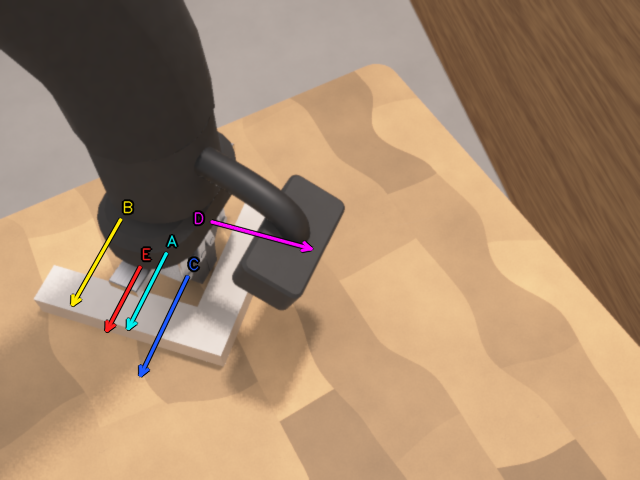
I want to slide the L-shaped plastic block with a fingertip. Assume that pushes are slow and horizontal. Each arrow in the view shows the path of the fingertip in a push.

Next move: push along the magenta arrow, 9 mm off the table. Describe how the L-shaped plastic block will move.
It slides, and turns clockwise by about 40° (seen from above).

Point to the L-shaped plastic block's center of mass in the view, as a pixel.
(185, 288)
